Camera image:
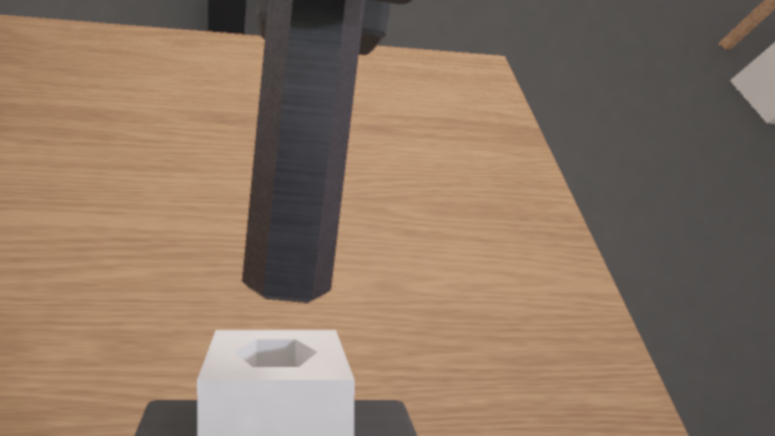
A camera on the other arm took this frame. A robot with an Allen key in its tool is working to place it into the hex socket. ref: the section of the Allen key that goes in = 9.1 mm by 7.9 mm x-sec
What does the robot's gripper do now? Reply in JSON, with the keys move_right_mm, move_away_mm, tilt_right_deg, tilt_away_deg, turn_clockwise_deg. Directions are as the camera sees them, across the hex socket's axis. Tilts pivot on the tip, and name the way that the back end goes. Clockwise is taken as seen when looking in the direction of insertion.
{"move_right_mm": -1.1, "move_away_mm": 4.8, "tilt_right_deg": -6, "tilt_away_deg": 2, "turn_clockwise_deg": 0}
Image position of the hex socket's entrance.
(275, 352)
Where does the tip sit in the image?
(285, 291)
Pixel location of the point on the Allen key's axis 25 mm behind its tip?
(312, 37)
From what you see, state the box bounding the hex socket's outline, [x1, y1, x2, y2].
[235, 338, 315, 367]
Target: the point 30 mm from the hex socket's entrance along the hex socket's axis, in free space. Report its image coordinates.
(275, 82)
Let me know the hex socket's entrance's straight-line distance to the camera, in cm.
5.5 cm
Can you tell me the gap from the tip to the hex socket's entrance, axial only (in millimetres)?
8.3 mm
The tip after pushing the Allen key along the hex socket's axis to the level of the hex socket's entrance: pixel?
(285, 370)
